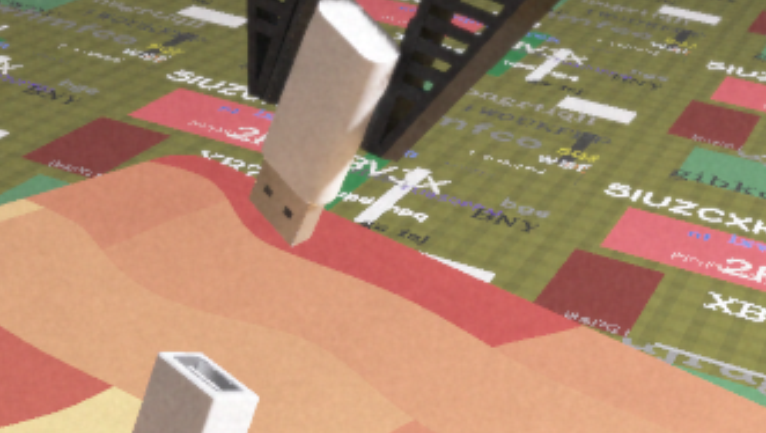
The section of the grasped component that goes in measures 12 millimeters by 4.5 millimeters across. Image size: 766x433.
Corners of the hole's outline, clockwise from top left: (176, 357), (198, 358), (240, 390), (218, 390)
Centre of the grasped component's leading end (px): (278, 218)
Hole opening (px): (208, 373)
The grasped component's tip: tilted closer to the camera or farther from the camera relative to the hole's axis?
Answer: Farther
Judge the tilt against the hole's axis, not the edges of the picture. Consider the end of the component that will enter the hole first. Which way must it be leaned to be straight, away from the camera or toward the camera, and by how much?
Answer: Toward the camera, 34°
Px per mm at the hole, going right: 5.7
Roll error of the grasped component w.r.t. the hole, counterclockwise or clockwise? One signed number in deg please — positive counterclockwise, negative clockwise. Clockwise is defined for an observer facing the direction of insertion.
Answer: 10
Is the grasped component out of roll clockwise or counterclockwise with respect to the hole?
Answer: Counterclockwise
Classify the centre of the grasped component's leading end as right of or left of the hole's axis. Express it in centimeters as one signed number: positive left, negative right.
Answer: -0.29
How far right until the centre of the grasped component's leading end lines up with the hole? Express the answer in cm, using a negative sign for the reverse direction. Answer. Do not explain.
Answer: -0.29
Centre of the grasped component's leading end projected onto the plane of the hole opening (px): (224, 379)
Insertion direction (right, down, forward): [-0.32, 0.90, 0.28]
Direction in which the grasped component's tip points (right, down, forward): [-0.29, 0.58, 0.76]
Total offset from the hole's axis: 0.29 cm
